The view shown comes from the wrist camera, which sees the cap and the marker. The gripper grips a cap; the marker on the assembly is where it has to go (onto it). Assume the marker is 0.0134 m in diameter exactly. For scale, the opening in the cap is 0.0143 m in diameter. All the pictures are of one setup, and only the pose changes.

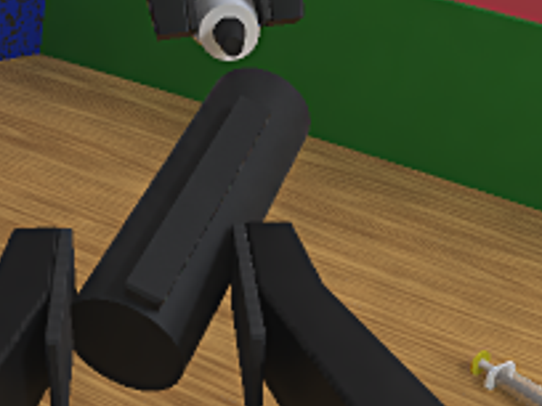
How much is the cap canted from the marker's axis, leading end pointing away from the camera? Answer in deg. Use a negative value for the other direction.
-9

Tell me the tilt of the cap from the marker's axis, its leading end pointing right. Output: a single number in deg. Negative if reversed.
28

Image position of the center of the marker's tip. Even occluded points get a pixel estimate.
(233, 47)

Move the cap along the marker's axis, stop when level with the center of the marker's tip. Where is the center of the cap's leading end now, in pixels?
(242, 46)

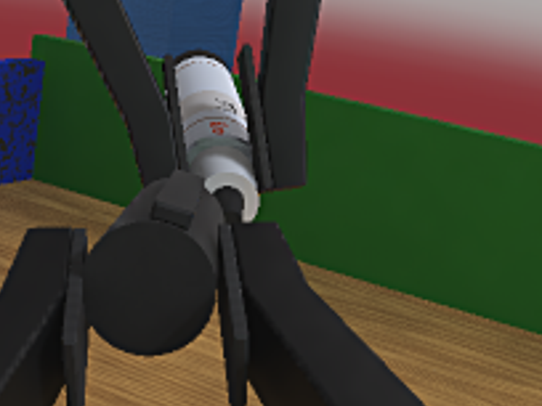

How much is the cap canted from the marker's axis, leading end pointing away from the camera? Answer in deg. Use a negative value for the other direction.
14

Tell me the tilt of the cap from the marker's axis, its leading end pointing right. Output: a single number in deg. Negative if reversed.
4

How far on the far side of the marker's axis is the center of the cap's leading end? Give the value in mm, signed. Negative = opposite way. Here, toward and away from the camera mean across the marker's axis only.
-2

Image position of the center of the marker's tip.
(231, 221)

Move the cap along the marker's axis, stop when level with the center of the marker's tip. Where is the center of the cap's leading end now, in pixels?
(175, 221)

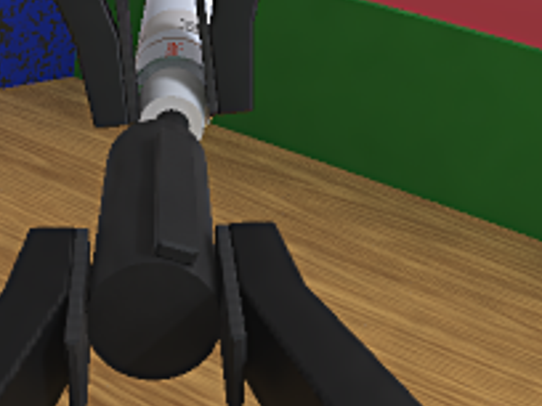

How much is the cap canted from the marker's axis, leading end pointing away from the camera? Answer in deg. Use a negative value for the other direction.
3

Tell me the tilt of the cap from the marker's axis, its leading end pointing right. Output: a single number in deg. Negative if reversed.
-2

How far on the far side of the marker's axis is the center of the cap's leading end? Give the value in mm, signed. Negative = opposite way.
1

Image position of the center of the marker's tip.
(170, 146)

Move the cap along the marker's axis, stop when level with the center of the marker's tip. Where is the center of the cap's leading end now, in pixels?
(158, 149)

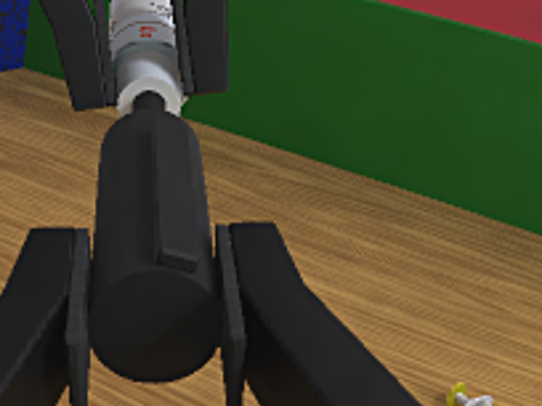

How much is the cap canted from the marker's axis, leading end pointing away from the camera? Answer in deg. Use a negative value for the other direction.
0

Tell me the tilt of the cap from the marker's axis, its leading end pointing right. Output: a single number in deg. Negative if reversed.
0

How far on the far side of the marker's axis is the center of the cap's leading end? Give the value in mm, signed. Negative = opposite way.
0

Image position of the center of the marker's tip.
(149, 125)

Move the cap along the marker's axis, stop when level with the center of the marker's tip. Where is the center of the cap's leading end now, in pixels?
(149, 125)

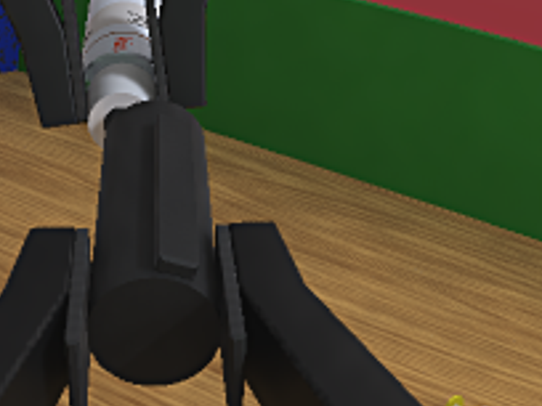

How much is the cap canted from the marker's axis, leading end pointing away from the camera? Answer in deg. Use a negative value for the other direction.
-3

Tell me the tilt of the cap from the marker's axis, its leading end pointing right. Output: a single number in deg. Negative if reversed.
1

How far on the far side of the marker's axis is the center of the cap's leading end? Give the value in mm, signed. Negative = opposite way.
0

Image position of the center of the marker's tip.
(121, 145)

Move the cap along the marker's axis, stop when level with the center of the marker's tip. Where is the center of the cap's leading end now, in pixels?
(154, 143)

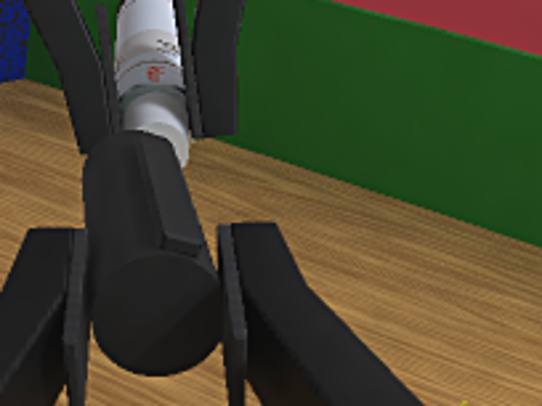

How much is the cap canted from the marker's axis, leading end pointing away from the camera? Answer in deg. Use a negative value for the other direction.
6

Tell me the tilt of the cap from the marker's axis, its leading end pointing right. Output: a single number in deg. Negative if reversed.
-4

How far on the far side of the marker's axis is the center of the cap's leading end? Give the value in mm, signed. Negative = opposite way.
-2

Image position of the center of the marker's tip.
(157, 173)

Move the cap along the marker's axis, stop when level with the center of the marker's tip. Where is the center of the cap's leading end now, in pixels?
(131, 161)

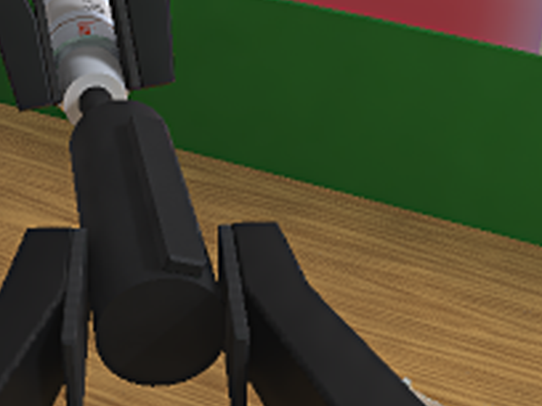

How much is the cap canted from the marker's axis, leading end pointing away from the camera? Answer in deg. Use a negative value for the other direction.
-3

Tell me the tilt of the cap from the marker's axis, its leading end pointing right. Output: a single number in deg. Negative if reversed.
1

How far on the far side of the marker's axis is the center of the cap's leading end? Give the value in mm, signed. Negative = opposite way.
1

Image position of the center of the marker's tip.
(100, 121)

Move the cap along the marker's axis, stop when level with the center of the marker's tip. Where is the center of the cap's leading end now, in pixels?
(113, 121)
